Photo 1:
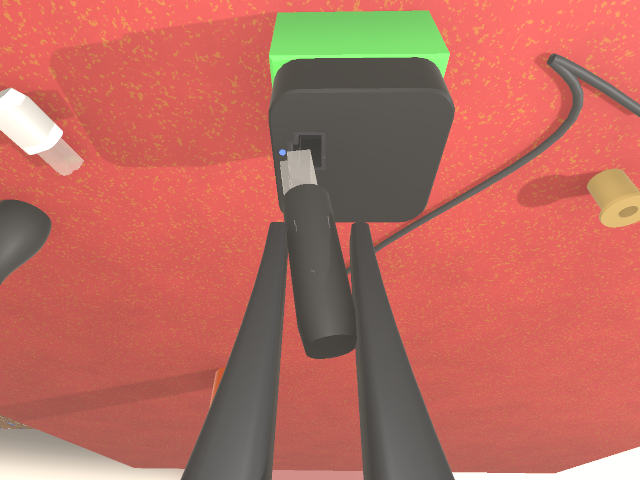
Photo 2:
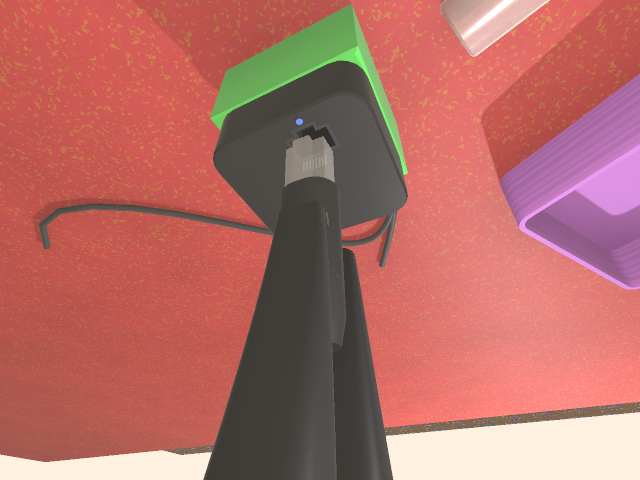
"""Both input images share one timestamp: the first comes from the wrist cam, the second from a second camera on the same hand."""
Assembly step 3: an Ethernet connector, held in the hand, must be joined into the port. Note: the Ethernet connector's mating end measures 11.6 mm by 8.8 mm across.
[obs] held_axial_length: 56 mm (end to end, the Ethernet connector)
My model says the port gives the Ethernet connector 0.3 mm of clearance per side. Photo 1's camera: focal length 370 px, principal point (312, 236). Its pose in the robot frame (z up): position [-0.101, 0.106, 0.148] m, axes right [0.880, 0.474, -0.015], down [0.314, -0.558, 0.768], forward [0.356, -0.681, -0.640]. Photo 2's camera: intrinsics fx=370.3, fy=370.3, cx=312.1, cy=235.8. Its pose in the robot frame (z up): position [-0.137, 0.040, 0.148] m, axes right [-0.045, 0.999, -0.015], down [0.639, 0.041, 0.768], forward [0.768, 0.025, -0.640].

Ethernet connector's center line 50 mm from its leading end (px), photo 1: (326, 322)
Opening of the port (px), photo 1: (310, 151)
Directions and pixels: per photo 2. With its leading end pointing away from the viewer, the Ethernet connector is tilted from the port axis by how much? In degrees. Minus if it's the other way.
-9
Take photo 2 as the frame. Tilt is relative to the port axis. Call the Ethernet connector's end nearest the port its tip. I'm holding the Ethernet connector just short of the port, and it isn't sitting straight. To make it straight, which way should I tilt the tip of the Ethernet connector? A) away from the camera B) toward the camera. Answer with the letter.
A
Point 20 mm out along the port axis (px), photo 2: (311, 188)
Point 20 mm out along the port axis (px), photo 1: (308, 197)
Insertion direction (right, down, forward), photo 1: [0.02, -0.77, 0.64]
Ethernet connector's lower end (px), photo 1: (299, 165)
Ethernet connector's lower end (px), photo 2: (309, 150)
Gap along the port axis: 7.4 mm
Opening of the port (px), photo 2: (312, 143)
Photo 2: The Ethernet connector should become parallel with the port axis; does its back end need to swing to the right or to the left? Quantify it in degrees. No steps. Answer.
Left, 2°
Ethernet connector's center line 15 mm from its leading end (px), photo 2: (309, 192)
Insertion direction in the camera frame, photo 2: [0.02, -0.77, 0.64]
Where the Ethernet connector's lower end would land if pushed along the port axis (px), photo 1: (299, 149)
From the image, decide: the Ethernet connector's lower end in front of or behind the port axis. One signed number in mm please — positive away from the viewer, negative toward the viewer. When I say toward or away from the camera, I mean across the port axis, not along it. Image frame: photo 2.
-3.1
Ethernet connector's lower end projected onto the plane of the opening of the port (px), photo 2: (310, 134)
